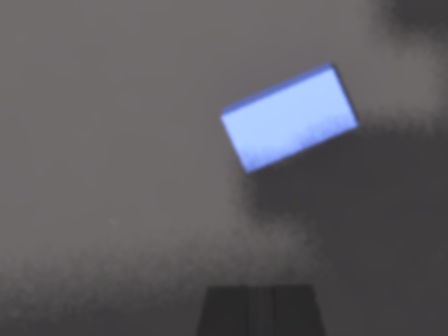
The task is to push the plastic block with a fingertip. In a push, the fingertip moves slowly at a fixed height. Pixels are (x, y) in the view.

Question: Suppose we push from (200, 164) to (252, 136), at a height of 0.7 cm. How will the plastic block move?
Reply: It slides along with almost no turn.
